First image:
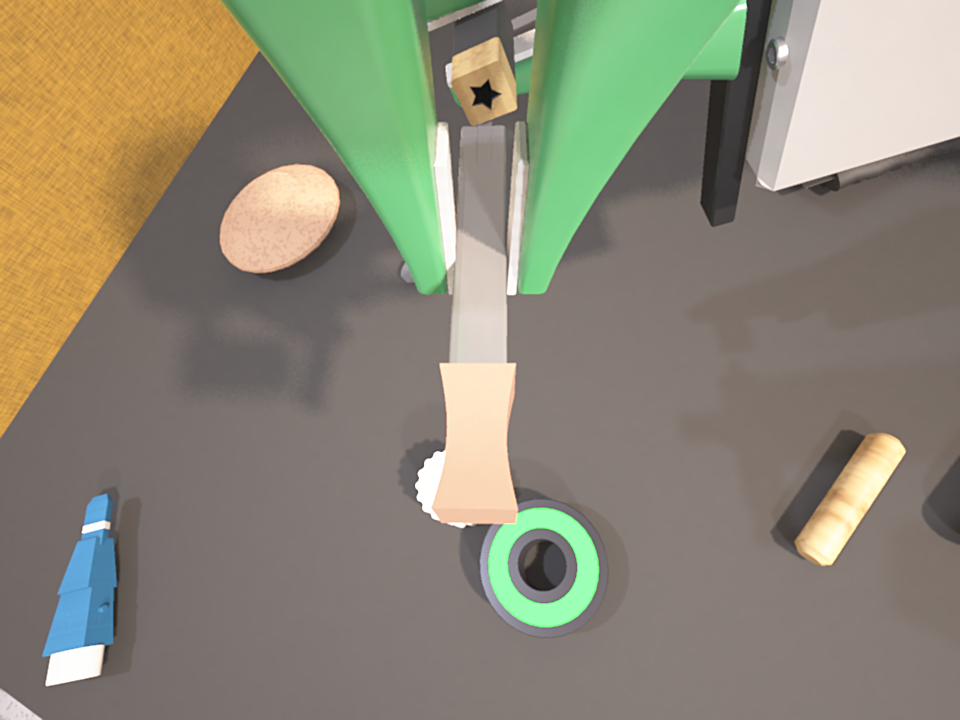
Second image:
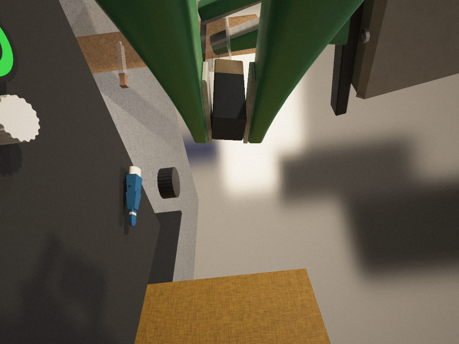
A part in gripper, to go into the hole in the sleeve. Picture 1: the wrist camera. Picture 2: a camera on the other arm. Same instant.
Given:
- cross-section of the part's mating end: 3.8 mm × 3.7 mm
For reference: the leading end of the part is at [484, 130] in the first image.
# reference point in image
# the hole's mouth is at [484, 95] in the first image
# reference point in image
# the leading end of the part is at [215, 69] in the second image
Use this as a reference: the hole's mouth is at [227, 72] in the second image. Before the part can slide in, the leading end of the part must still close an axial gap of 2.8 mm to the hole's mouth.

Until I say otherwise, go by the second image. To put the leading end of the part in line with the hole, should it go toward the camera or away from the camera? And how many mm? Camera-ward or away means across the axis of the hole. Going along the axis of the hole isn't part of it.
toward, 1.3 mm

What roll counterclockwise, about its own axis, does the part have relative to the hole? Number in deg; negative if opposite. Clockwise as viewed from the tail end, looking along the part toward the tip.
-20.8

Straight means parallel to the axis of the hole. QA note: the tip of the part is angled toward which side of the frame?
Right

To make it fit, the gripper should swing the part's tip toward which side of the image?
Left

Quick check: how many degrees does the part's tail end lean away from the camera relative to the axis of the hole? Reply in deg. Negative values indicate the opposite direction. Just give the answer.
1.4
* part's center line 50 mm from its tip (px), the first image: [478, 416]
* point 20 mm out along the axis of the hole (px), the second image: [227, 37]
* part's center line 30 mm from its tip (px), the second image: [215, 24]
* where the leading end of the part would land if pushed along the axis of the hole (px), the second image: [215, 75]
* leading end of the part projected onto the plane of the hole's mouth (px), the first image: [485, 119]
